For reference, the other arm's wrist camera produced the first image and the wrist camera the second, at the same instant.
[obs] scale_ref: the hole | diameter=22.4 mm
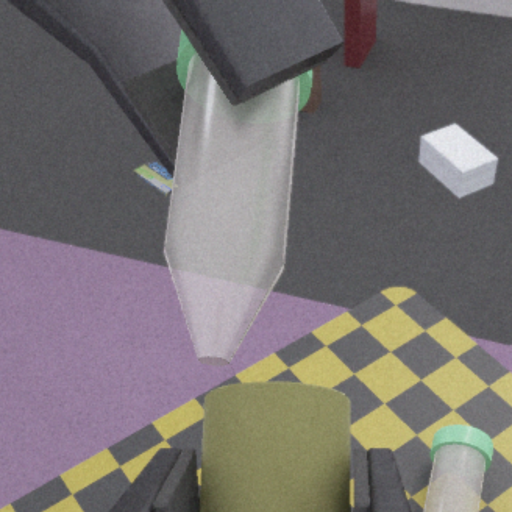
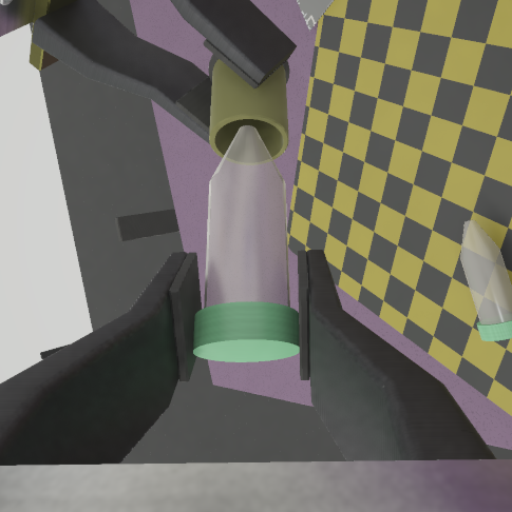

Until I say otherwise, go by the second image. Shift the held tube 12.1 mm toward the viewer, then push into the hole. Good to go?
No. That move goes the wrong way. Tilt the held tube's back end 4° toward the viewer, pivoting on its tip. Move the held tube 12.1 mm away from the viewer. Then slide it straight in.
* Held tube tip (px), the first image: (213, 361)
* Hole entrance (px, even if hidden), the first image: (278, 399)
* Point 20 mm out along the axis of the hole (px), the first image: (280, 295)
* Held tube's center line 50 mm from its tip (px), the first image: (241, 113)
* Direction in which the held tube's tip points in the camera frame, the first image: [-0.06, 0.97, -0.25]
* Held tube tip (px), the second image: (247, 130)
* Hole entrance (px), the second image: (249, 142)
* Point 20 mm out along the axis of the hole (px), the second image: (249, 193)
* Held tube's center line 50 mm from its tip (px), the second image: (247, 289)
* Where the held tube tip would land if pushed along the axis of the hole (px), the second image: (247, 116)
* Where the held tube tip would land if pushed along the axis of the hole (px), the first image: (212, 392)
